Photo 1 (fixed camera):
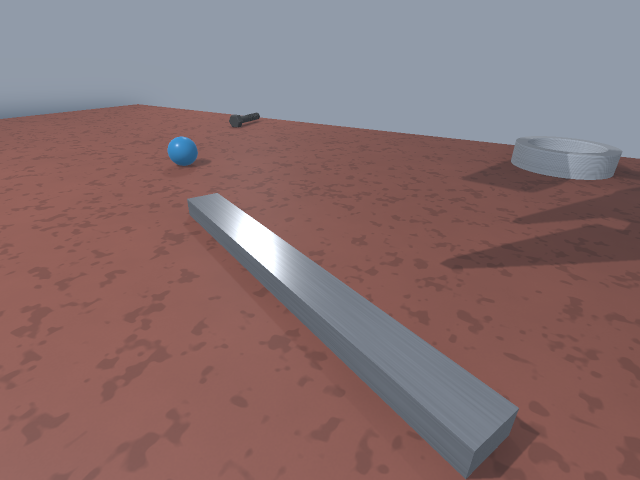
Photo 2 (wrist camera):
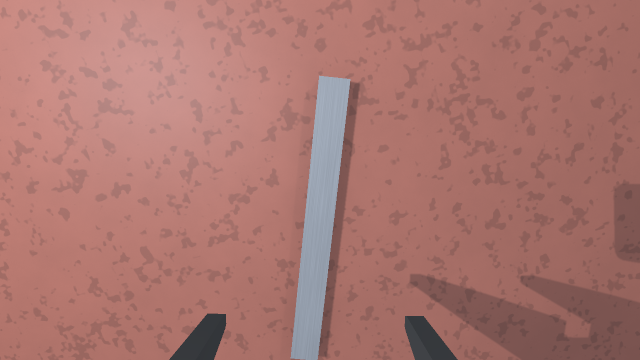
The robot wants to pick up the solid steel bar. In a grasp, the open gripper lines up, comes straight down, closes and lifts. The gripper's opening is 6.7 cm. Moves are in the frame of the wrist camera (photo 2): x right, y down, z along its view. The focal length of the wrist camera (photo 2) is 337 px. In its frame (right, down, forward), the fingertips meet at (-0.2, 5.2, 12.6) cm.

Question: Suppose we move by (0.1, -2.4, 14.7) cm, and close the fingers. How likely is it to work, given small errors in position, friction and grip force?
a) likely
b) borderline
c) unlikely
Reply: a

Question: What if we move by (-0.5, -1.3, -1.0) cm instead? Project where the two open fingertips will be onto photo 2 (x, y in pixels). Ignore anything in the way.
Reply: (205, 291) and (398, 294)
